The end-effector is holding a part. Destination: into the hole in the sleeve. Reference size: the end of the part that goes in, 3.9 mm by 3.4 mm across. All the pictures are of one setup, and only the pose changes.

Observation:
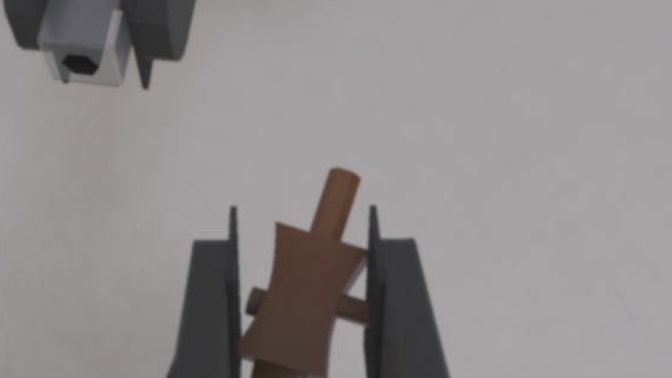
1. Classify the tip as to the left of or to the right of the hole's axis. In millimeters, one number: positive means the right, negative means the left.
32
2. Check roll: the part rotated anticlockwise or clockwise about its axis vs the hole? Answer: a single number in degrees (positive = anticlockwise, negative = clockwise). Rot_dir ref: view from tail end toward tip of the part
0
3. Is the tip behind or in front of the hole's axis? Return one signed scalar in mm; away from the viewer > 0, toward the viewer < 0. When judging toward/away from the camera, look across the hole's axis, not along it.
7
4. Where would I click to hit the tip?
(345, 173)
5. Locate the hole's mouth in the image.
(80, 65)

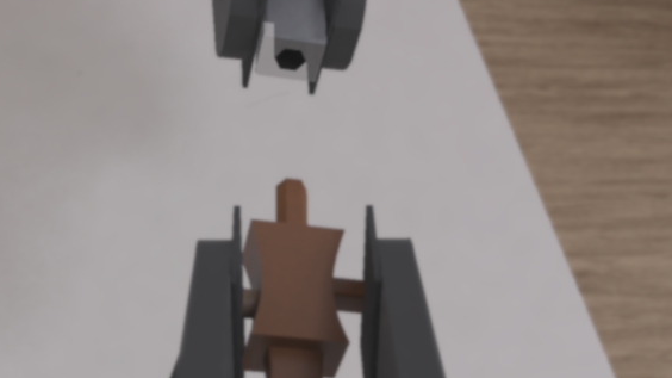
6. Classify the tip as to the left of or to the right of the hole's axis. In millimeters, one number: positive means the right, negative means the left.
0
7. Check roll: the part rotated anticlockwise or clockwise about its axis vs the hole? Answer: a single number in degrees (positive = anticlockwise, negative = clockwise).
0
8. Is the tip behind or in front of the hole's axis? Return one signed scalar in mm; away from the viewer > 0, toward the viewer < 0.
0
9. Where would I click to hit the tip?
(291, 187)
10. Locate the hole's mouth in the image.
(290, 59)

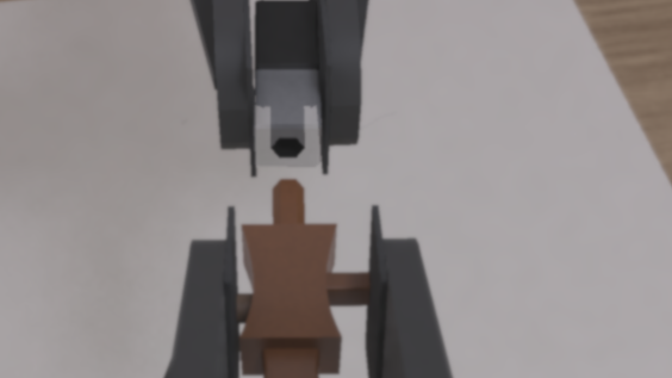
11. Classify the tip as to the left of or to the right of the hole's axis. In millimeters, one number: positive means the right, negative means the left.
0
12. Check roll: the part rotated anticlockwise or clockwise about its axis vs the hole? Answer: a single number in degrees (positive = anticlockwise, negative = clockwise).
0
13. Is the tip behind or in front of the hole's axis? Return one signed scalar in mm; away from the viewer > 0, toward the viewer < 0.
0
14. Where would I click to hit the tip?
(288, 187)
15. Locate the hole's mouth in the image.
(287, 147)

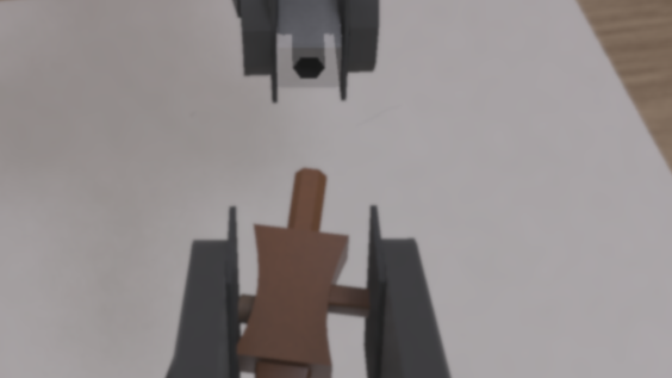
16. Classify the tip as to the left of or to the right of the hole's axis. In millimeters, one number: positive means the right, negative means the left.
0
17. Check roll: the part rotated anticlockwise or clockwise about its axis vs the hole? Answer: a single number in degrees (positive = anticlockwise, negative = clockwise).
0
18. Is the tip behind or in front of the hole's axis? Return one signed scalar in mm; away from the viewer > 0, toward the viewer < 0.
-2
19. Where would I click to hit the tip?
(311, 173)
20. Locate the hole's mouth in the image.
(308, 67)

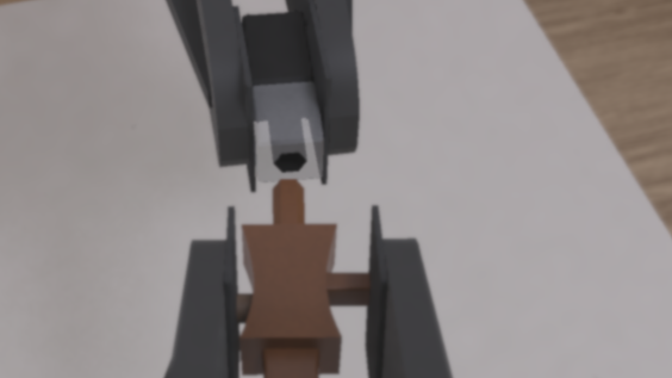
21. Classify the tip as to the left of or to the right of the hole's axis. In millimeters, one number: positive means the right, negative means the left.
-1
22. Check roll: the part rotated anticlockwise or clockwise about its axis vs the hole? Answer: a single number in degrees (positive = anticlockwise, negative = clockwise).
0
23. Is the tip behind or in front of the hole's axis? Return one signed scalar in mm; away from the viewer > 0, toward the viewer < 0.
-1
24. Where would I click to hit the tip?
(288, 187)
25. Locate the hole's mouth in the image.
(290, 162)
